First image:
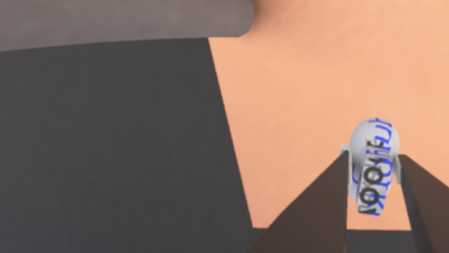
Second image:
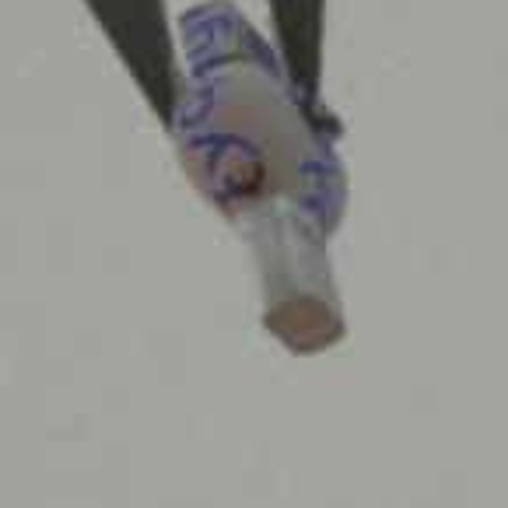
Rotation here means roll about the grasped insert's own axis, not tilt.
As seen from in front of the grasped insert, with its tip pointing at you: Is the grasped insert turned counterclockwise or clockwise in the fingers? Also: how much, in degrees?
counterclockwise, 10°
